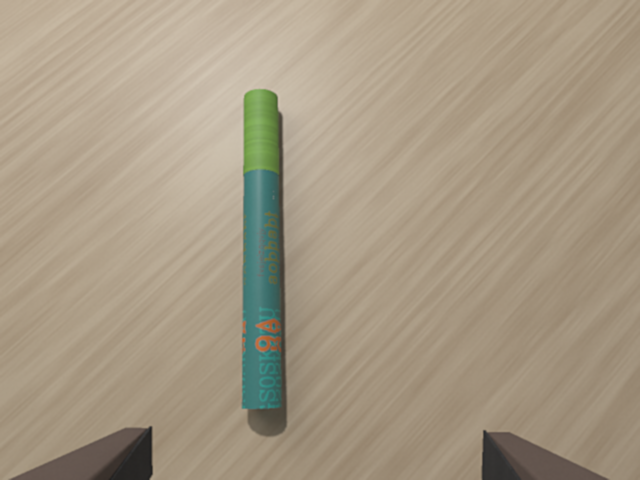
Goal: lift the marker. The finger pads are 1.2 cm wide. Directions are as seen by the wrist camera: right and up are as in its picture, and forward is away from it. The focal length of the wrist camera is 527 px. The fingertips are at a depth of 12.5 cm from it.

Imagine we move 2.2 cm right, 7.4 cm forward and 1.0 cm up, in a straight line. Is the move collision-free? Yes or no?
Yes

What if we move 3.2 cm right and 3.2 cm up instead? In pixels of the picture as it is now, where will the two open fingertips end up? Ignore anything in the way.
(286, 317) and (615, 321)

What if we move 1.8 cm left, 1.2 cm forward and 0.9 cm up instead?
(97, 397) and (398, 401)
